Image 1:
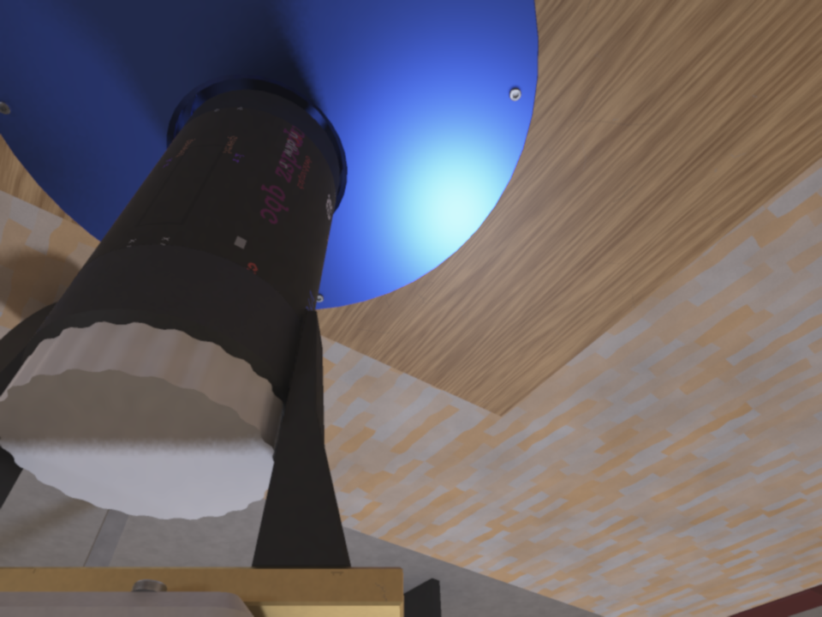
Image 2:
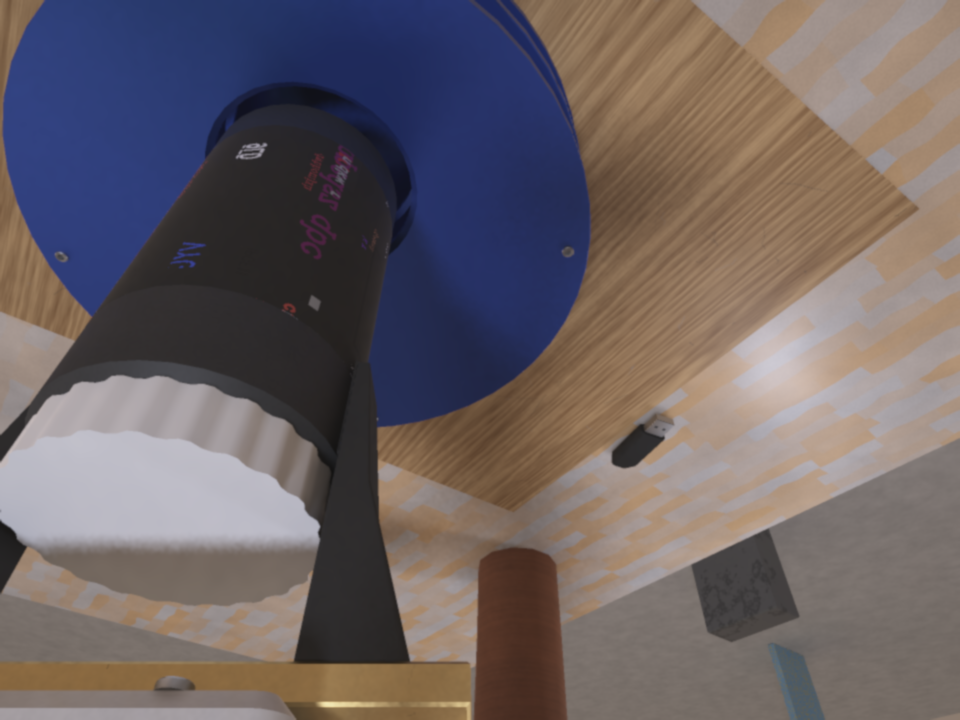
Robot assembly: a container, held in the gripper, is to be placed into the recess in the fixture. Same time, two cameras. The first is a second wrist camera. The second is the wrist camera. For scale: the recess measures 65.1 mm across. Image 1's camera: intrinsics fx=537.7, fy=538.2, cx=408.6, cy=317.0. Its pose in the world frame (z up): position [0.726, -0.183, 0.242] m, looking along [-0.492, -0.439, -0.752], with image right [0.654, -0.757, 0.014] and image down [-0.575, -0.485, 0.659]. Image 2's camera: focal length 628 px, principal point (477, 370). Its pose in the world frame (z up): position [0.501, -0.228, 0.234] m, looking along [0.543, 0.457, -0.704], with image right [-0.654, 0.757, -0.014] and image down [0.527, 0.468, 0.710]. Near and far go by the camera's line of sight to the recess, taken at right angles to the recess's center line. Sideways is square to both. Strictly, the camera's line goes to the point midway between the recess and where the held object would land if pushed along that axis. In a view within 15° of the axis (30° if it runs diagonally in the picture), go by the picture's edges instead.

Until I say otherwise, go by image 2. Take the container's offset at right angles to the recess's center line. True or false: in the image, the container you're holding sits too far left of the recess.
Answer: True
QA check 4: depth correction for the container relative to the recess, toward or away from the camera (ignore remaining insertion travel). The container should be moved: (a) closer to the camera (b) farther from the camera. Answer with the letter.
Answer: a
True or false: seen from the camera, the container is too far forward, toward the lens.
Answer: False
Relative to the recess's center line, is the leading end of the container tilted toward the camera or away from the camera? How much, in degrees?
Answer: Away, 2 degrees
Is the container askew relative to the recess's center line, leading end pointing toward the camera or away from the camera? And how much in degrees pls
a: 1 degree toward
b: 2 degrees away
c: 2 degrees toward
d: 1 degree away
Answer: b
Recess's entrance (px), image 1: (258, 166)
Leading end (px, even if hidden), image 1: (262, 165)
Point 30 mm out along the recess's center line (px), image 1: (241, 205)
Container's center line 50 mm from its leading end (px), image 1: (231, 241)
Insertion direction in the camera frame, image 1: [-0.01, -0.66, 0.75]
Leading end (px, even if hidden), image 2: (307, 193)
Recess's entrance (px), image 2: (313, 189)
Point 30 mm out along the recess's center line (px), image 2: (293, 239)
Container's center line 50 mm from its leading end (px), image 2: (270, 281)
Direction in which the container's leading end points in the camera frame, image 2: [0.00, -0.68, 0.73]
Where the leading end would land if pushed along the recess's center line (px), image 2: (307, 191)
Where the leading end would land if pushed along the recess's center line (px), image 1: (263, 164)
